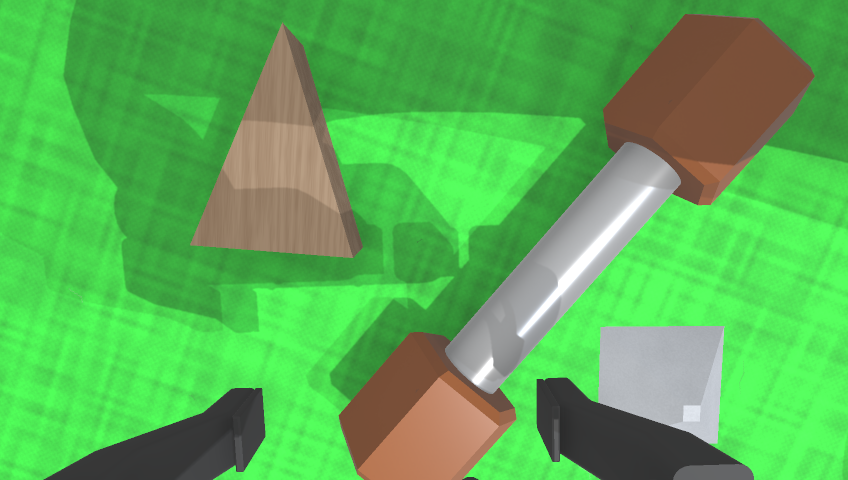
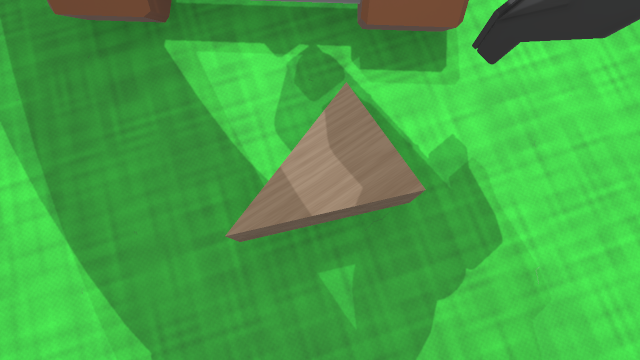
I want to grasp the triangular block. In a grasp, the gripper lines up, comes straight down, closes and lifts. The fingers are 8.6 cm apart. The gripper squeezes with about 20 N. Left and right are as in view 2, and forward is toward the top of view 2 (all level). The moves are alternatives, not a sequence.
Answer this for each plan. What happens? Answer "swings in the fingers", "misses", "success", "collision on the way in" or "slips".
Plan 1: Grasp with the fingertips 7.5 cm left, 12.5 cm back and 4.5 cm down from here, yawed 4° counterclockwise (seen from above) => misses
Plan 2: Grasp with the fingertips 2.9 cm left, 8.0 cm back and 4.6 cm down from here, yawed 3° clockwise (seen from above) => success
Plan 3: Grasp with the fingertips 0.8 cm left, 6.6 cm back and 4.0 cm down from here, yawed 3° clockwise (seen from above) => success
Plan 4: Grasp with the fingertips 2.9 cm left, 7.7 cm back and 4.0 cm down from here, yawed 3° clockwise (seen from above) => success
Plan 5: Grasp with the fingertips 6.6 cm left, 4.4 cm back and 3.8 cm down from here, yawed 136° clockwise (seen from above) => collision on the way in
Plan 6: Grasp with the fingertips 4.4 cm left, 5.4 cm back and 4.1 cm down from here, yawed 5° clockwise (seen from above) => collision on the way in
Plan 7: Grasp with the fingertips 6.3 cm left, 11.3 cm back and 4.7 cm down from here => success
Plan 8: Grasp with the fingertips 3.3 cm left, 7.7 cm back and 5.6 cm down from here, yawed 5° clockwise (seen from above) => collision on the way in
